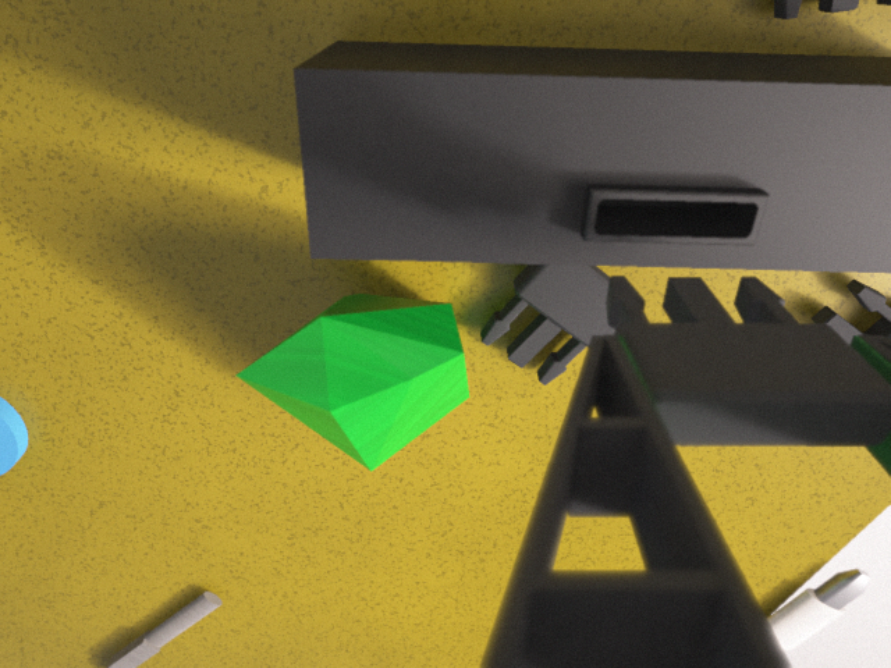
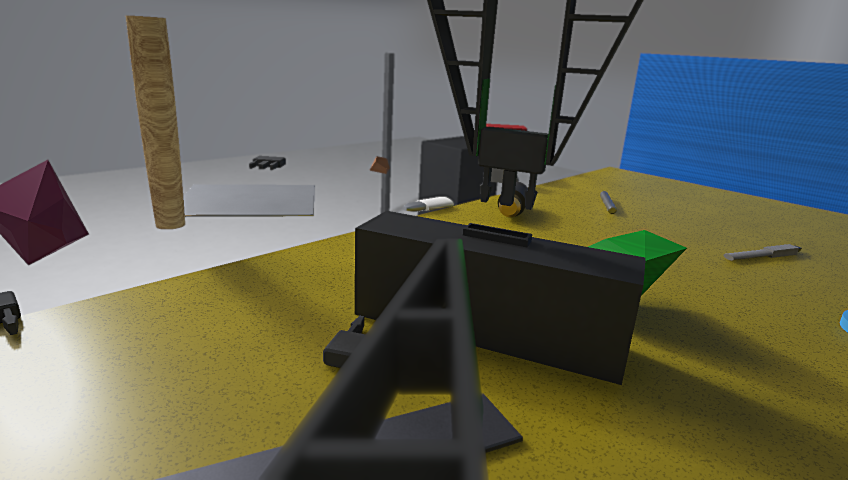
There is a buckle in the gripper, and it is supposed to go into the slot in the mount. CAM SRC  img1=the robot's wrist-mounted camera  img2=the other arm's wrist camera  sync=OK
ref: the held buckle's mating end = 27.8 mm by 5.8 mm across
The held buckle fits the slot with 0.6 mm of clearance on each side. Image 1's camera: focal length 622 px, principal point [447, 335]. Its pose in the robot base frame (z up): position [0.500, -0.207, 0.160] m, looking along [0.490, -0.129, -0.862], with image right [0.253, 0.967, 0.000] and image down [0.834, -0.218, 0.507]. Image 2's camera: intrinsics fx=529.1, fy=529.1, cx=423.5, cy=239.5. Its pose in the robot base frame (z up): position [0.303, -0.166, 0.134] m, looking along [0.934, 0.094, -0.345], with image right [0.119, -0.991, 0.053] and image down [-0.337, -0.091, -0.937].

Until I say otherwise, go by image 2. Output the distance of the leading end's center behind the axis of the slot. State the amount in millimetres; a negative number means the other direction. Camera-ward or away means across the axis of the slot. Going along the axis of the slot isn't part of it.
9
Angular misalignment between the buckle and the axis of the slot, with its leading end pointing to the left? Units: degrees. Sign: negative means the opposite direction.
1
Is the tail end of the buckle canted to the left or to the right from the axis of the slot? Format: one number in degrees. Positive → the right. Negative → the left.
1
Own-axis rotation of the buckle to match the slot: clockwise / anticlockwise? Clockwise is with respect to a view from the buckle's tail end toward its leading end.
Clockwise
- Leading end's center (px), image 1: [680, 290]
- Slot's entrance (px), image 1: [675, 219]
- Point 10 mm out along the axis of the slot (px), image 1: [694, 239]
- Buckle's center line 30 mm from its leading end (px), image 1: [751, 395]
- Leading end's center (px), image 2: [506, 204]
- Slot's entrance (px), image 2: [497, 230]
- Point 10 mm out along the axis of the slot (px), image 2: [499, 211]
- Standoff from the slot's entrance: 11 mm
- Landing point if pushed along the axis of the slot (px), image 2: [504, 225]
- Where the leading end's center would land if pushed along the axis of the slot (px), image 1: [661, 264]
